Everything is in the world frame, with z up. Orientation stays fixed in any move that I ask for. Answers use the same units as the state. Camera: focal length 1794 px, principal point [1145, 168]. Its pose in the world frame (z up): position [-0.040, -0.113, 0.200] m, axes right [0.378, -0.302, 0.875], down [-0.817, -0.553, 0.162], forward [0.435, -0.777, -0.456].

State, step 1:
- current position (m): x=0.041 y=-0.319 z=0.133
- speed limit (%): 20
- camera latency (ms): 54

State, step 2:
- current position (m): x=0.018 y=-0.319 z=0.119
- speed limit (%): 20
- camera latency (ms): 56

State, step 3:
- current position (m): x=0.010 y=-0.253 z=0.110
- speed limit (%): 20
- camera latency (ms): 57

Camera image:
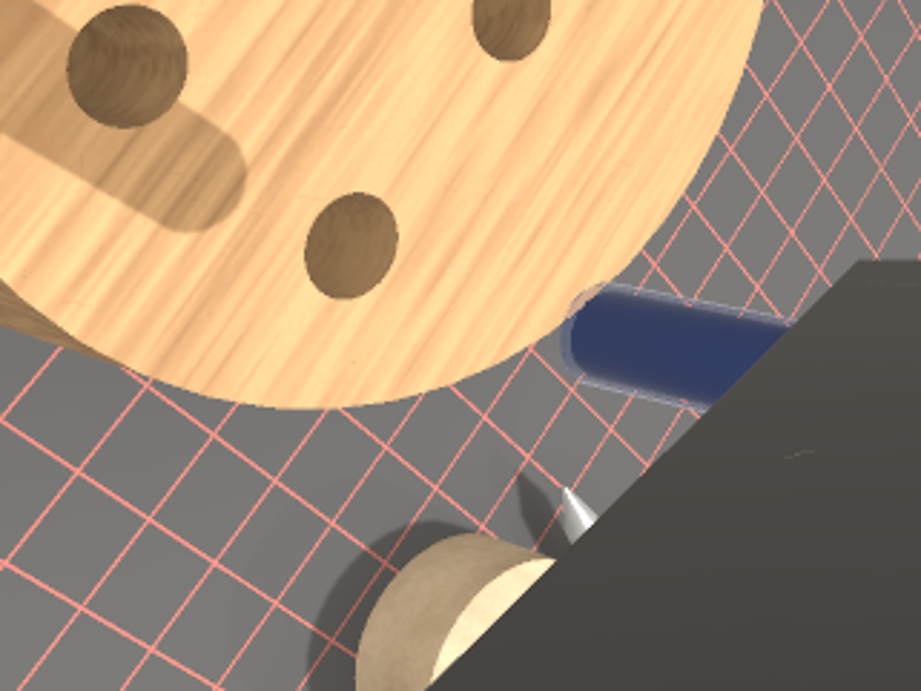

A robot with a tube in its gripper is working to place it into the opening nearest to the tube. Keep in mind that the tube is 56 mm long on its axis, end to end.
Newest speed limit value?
20%
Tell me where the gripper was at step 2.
x=0.018 y=-0.319 z=0.119
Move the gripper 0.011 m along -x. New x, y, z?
x=-0.001 y=-0.253 z=0.110
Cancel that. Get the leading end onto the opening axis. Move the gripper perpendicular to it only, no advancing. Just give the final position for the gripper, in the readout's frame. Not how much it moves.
x=0.011 y=-0.250 z=0.110
